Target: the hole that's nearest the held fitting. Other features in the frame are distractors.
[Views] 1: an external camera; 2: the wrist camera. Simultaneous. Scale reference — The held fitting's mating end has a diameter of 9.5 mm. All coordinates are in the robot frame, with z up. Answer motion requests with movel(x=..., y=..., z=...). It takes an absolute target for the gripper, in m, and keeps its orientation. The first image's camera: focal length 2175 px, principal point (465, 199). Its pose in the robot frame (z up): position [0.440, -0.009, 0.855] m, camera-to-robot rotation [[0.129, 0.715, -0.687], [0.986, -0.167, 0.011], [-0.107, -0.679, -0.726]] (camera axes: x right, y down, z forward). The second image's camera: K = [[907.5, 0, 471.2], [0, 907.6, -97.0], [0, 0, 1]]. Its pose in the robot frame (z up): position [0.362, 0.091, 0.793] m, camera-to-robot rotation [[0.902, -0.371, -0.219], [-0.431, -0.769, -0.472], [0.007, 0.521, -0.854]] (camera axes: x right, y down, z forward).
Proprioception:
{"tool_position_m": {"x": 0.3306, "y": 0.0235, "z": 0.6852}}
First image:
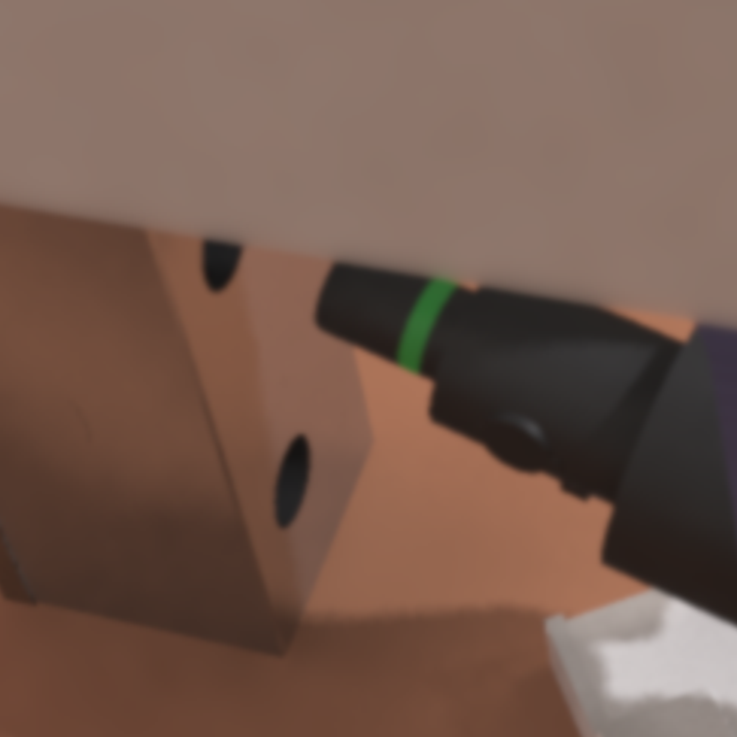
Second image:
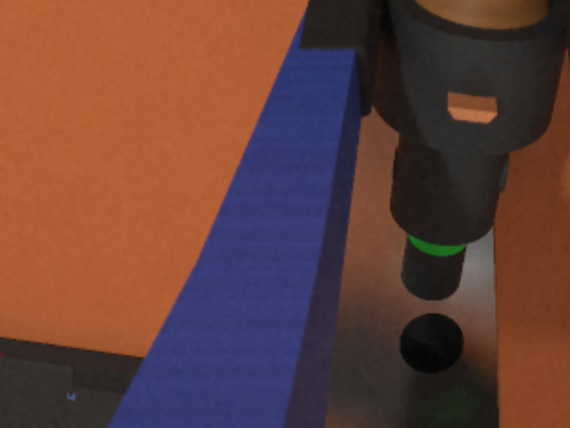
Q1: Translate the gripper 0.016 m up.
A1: movel(x=0.3306, y=0.0235, z=0.7012)
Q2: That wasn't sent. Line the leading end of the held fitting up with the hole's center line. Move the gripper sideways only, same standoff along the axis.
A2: movel(x=0.3306, y=0.0235, z=0.6889)
